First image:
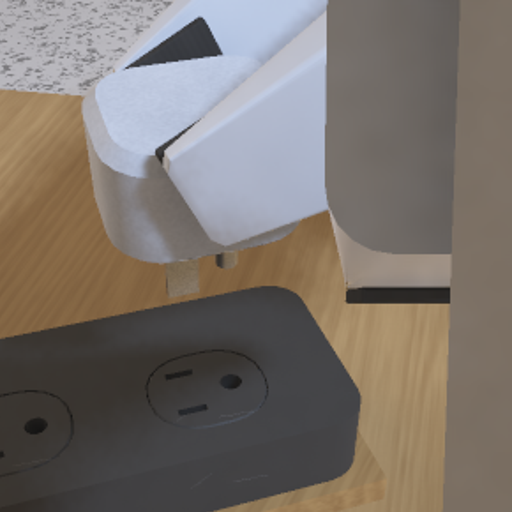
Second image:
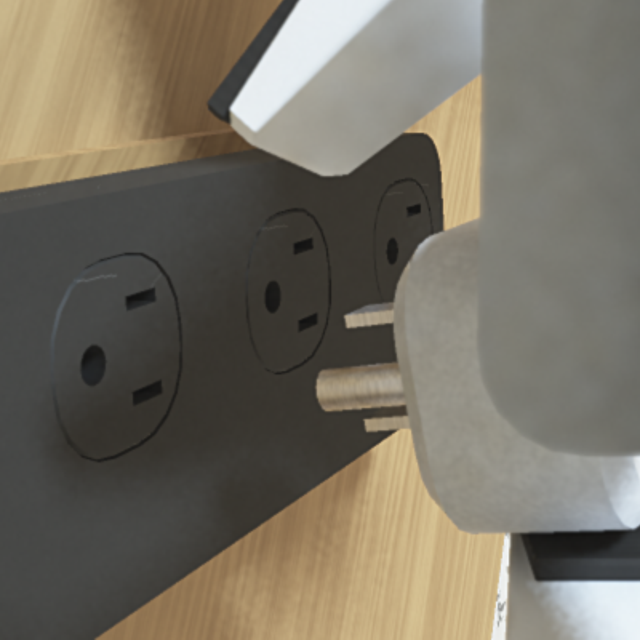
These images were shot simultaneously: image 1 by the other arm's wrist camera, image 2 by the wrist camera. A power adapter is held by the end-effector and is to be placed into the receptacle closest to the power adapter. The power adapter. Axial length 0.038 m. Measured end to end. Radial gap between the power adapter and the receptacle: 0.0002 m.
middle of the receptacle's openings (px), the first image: (206, 387)
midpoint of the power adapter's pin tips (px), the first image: (199, 268)
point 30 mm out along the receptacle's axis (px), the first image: (200, 281)
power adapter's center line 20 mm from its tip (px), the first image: (197, 187)
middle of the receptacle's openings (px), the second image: (121, 354)
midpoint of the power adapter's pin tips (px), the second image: (345, 377)
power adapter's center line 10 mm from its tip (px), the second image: (421, 370)
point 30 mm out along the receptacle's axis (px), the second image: (326, 367)
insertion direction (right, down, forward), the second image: [-0.90, 0.01, 0.44]
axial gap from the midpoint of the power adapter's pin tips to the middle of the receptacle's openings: 32.5 mm
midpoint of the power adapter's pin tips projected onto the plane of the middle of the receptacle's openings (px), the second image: (120, 363)
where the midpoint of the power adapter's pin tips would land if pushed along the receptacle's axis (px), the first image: (206, 383)

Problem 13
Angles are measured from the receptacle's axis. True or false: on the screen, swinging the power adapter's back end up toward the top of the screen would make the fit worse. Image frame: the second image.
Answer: True

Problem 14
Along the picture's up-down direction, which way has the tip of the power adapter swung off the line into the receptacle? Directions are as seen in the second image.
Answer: Downward

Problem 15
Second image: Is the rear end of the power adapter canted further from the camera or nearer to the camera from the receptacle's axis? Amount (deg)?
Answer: 2 deg nearer

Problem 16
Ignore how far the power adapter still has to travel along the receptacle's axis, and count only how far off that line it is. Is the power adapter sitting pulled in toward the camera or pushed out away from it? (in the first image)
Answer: Pushed out away from the camera, 1.1 mm.

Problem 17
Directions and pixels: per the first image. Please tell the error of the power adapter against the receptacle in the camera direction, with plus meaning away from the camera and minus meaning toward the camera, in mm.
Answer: +1.1 mm

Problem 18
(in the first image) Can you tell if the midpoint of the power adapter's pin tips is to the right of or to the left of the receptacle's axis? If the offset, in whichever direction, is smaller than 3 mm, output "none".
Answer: none
